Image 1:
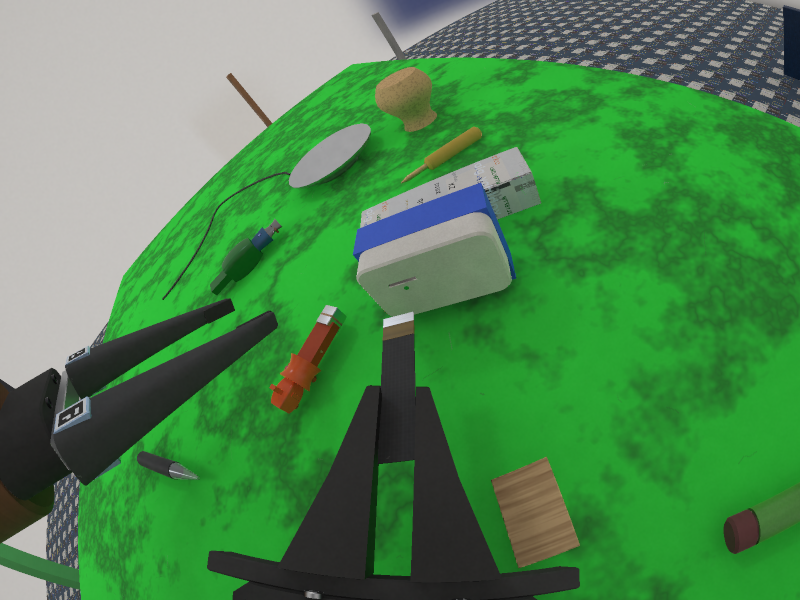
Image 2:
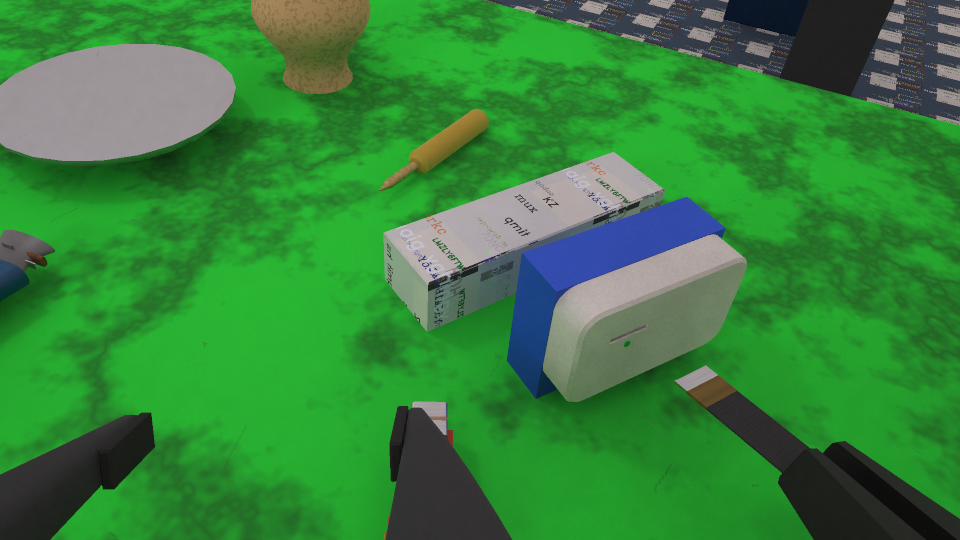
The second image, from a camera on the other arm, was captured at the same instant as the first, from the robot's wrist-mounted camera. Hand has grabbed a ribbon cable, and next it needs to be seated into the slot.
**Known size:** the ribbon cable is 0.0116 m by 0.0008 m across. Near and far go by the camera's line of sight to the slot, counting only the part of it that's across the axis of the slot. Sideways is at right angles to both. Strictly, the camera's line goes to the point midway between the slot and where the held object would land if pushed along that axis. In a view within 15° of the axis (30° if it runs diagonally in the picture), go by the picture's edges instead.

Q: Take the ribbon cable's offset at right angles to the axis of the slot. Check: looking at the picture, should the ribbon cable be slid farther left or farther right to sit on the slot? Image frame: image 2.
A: Farther left

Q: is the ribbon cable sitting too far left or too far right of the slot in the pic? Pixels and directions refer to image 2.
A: too far right

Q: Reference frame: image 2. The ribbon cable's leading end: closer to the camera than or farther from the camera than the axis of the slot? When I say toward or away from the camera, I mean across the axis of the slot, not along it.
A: Closer

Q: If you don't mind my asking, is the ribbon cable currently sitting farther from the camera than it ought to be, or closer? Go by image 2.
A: closer

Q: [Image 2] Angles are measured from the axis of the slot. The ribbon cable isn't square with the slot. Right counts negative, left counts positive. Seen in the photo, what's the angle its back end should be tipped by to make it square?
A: 7°

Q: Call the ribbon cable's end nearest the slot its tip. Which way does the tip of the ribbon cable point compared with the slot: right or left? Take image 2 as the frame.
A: Left

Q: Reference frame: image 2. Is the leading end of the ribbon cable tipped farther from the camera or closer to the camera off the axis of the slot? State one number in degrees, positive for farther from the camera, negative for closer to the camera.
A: +1

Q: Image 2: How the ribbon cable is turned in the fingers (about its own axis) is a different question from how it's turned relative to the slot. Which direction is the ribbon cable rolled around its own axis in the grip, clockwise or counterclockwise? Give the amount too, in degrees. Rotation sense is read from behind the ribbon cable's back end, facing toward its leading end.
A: 20° counterclockwise

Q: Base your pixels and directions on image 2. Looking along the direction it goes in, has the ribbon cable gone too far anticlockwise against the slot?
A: No

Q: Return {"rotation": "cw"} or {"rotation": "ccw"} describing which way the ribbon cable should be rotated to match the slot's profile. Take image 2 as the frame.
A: {"rotation": "ccw"}
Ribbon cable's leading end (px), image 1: (398, 316)
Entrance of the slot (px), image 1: (402, 282)
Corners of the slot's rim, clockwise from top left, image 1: (388, 285), (414, 277), (416, 279), (389, 287)
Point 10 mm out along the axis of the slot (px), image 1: (401, 301)
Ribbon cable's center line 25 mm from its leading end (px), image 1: (397, 374)
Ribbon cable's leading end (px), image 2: (690, 374)
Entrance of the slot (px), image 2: (629, 333)
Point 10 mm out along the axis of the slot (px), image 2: (653, 359)
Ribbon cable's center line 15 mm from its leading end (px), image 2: (738, 413)
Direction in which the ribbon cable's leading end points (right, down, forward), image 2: [-0.57, -0.52, 0.63]
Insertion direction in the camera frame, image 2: [-0.50, -0.61, 0.62]
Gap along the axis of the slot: 20.2 mm
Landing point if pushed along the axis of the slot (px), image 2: (637, 320)
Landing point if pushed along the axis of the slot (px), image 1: (400, 274)

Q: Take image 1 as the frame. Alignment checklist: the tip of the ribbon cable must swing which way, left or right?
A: right

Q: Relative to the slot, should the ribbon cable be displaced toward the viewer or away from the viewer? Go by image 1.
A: Away from the viewer

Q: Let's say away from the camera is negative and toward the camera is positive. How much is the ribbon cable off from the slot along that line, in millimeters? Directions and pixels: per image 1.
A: +4.8 mm
